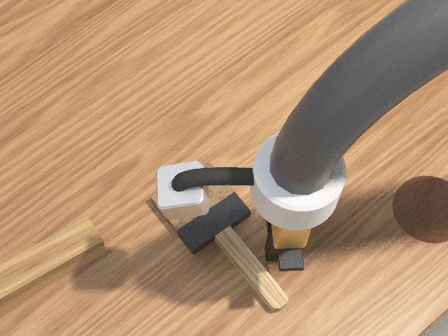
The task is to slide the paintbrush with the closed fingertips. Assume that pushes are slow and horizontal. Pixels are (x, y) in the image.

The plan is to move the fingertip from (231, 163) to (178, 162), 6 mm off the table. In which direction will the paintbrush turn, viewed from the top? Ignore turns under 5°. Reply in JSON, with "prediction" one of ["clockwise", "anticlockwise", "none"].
{"prediction": "anticlockwise"}
